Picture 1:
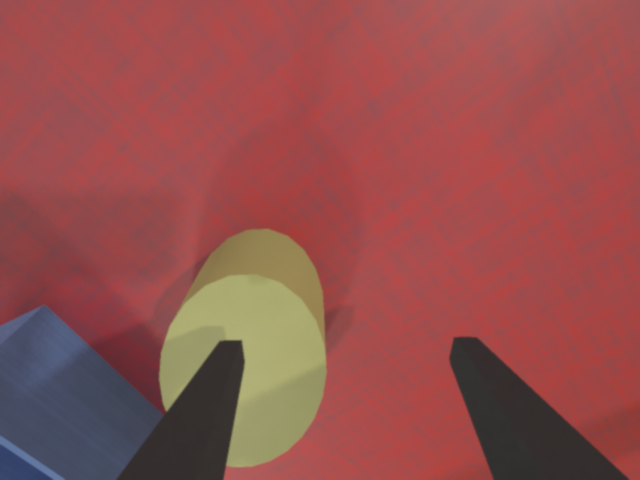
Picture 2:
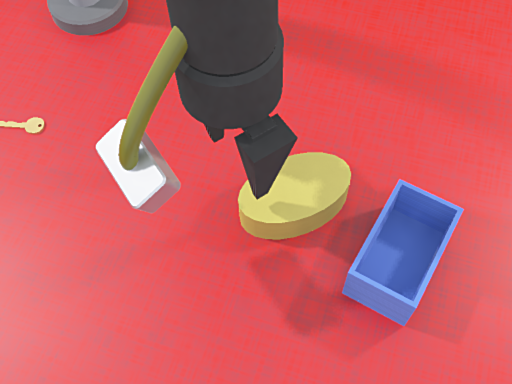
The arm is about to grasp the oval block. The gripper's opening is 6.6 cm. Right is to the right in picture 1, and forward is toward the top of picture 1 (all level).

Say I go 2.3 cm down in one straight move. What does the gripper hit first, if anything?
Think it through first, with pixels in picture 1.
Path of the gripper's tip: [347, 349] to [342, 304]
Height above the table: 5.0 cm to 2.8 cm
After 1.6 cm, a finger hits the oval block at [252, 327].
Answer: The oval block
